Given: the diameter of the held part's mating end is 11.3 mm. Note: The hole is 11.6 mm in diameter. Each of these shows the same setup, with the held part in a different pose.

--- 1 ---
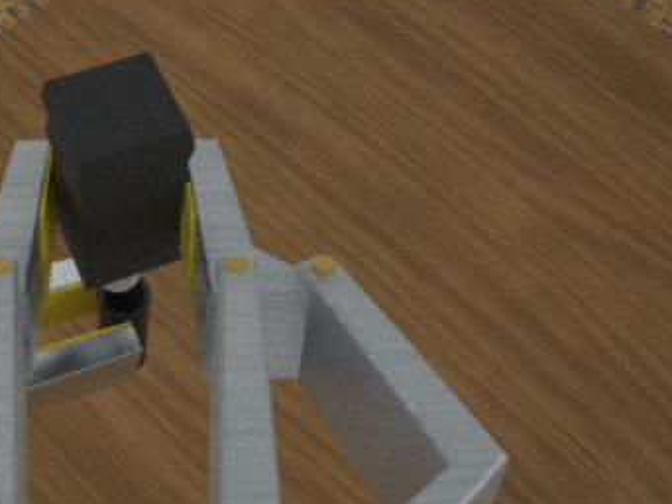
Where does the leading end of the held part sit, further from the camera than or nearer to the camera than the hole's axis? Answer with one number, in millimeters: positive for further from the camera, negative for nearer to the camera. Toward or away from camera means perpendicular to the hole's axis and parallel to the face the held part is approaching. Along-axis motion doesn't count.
-0.2
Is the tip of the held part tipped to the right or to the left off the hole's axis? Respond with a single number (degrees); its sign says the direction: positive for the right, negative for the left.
0.0
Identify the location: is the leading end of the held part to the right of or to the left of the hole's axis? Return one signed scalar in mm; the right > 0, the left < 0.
-1.6
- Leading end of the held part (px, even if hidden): (117, 273)
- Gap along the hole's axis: 12.1 mm

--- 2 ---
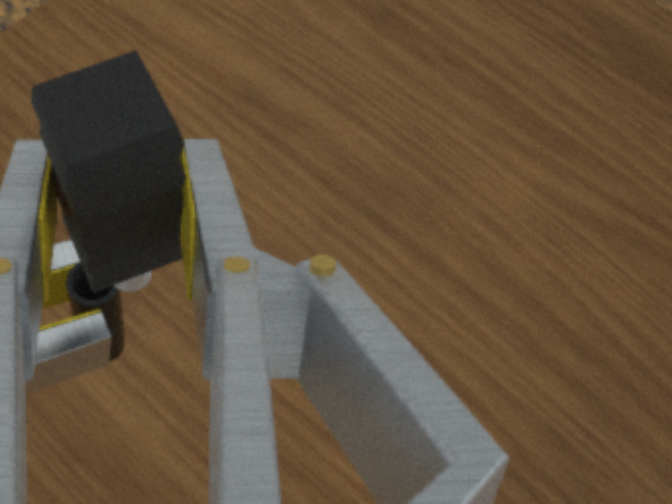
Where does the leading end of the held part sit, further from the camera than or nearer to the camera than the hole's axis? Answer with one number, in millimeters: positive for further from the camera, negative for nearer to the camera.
-4.5
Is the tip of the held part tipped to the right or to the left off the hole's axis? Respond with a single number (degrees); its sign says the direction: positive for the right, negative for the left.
2.4
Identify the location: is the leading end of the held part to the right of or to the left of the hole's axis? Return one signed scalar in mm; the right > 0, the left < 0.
10.1
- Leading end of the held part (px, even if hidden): (130, 273)
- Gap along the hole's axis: 10.9 mm

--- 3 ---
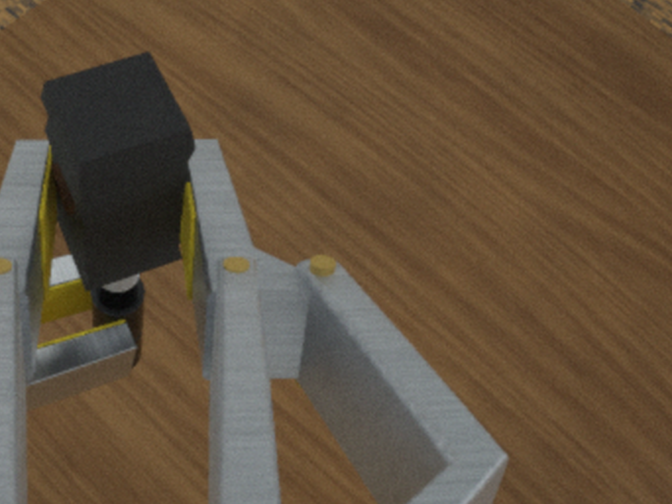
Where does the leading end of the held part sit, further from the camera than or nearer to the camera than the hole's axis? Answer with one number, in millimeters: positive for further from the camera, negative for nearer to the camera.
0.0
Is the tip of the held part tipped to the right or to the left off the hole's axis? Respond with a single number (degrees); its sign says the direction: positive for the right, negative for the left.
0.0
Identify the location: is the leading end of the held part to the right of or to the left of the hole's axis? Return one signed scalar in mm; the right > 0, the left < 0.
0.0
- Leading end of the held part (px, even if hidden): (117, 273)
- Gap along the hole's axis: 10.2 mm

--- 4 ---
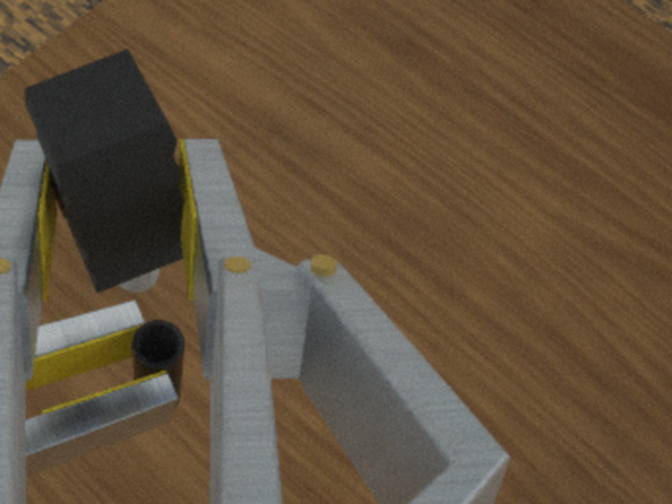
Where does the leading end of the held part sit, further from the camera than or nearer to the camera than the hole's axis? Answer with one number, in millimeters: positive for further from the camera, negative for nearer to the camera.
9.8
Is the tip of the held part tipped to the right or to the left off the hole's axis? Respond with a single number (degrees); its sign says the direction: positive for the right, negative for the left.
5.8
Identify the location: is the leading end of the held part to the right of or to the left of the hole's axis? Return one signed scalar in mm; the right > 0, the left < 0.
-5.5
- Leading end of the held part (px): (137, 273)
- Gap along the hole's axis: 23.0 mm

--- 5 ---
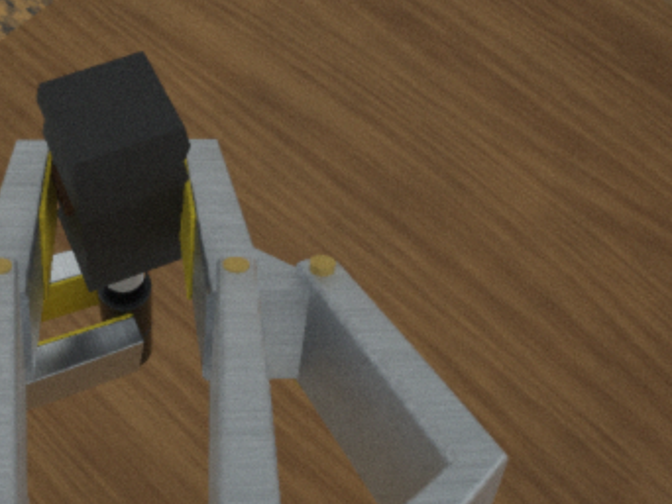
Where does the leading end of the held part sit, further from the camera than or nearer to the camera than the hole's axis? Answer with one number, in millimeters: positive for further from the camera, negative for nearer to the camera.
0.0
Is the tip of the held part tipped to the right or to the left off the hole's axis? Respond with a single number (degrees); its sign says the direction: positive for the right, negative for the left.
0.0
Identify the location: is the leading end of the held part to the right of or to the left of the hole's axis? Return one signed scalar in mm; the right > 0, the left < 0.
0.0
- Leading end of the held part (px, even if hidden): (123, 273)
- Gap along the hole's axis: 6.7 mm

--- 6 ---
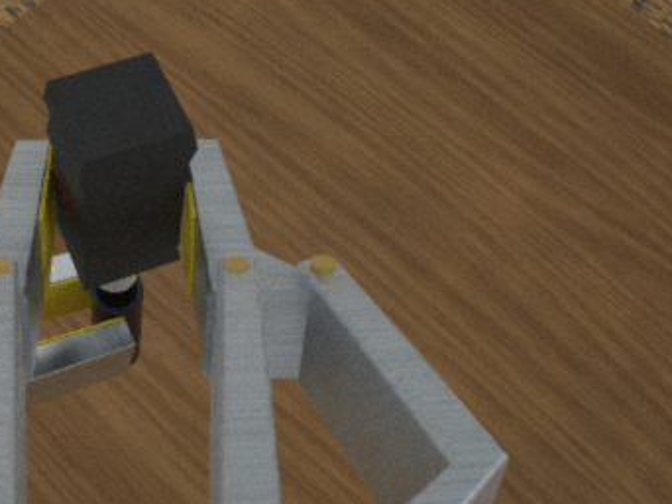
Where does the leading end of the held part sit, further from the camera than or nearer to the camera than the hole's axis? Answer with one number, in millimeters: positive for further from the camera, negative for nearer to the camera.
-1.5
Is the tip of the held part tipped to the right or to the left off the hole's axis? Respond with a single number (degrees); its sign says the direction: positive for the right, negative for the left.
-1.0
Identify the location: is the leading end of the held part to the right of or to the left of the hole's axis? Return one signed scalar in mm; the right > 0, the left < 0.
-0.4
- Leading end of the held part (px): (114, 273)
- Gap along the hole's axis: 11.7 mm

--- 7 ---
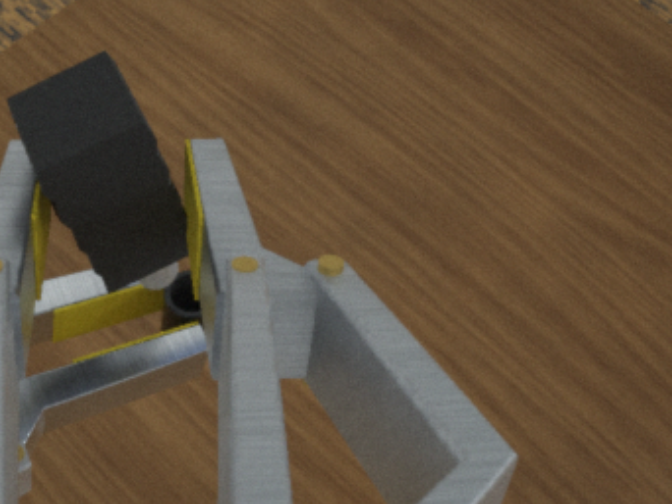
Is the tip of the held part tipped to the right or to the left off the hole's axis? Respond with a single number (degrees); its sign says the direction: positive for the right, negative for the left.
15.4
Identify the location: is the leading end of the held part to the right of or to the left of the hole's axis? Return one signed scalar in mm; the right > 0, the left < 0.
-9.6
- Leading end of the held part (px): (157, 270)
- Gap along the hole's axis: 13.2 mm

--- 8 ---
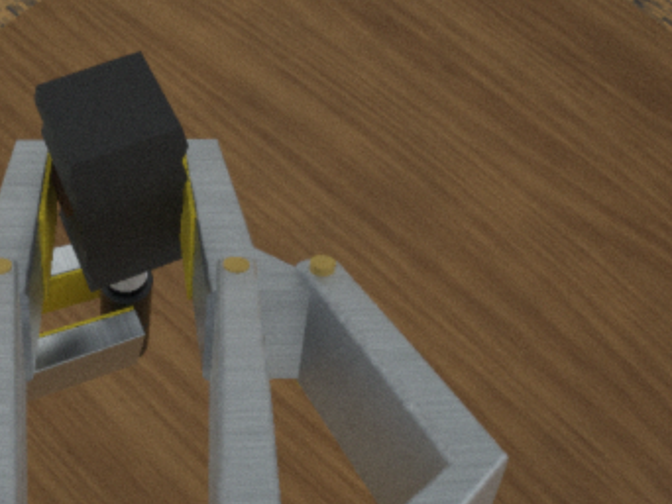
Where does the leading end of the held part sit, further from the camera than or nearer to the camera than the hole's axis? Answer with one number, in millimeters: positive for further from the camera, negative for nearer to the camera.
-3.1
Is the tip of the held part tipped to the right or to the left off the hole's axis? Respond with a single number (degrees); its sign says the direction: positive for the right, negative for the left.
3.2
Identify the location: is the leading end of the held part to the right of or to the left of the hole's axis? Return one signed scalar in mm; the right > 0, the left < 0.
0.0
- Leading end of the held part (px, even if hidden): (126, 272)
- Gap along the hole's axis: 9.1 mm
